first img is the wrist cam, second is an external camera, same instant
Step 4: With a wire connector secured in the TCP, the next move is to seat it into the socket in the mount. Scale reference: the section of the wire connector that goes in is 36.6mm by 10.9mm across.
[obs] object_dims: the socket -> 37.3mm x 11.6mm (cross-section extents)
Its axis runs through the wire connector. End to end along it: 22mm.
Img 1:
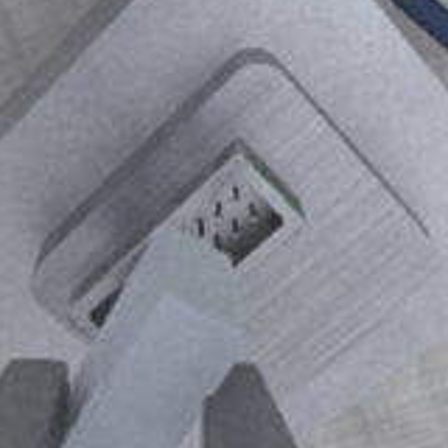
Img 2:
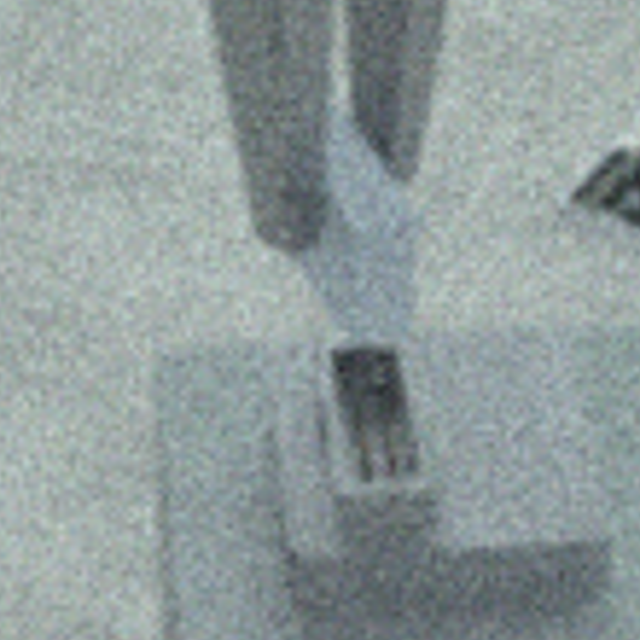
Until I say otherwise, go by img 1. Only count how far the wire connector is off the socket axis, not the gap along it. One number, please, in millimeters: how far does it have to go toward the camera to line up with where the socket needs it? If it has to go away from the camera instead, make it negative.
-2 mm

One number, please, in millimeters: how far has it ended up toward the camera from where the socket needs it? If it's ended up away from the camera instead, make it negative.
+2 mm

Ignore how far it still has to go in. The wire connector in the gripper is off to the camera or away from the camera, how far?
To the camera, 2 mm.

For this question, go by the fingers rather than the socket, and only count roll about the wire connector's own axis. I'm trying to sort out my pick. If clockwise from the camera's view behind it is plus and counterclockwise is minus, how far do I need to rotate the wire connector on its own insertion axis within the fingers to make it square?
-28°

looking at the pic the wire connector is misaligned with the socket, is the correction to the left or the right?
to the right

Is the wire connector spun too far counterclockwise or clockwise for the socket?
Counterclockwise

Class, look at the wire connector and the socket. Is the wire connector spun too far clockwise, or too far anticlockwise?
anticlockwise

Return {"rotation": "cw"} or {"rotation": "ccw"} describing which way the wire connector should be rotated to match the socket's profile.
{"rotation": "cw"}
